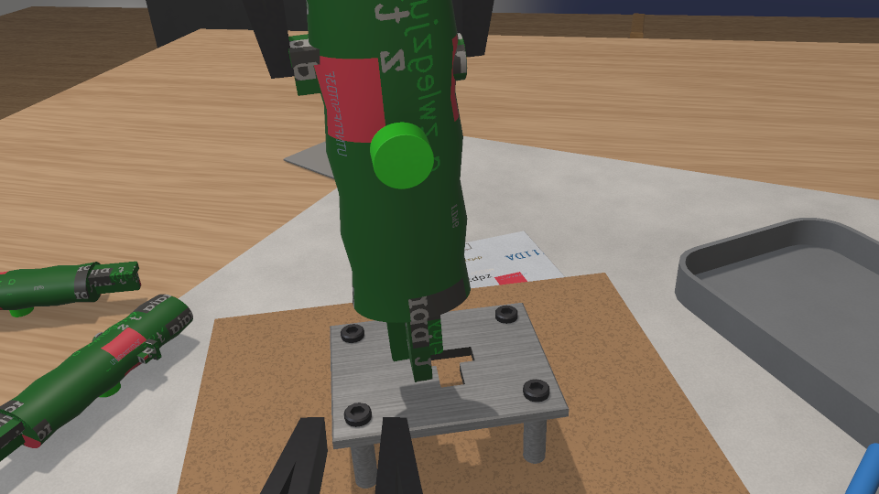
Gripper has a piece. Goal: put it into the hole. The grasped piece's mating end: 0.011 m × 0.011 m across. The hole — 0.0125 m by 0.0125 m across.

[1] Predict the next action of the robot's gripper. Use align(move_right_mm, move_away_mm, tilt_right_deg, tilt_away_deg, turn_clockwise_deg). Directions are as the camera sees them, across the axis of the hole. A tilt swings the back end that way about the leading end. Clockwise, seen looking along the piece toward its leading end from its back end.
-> align(6.2, 7.0, 1, 5, 2)

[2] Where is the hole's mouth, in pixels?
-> (448, 367)

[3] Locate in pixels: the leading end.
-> (419, 363)

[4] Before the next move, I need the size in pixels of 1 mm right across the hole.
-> 4.5

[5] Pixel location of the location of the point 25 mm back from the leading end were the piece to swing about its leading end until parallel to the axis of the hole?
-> (411, 262)

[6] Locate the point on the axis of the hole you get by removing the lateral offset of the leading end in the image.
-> (447, 340)

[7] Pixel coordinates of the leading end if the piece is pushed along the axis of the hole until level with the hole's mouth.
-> (421, 390)

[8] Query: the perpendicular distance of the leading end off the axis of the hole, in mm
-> 9.4
